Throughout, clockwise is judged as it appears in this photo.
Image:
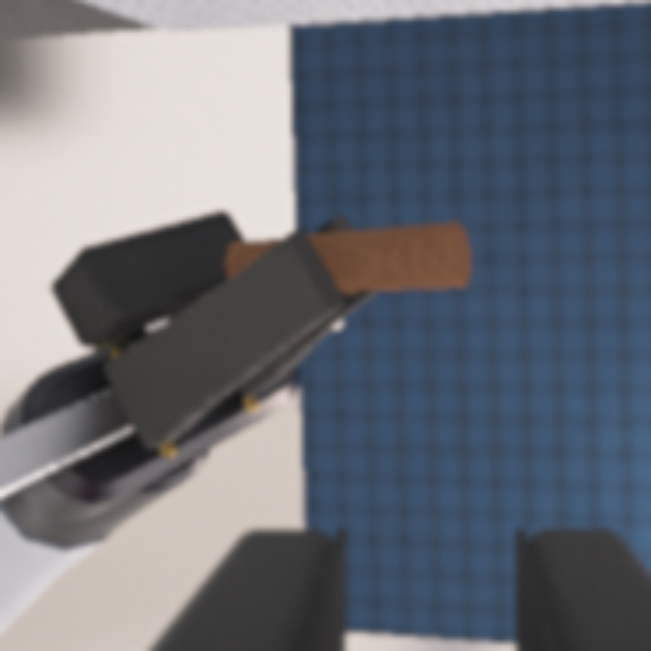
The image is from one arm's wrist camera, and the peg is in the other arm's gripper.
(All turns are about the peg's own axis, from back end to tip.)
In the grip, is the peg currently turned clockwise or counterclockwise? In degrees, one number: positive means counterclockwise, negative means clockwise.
-5
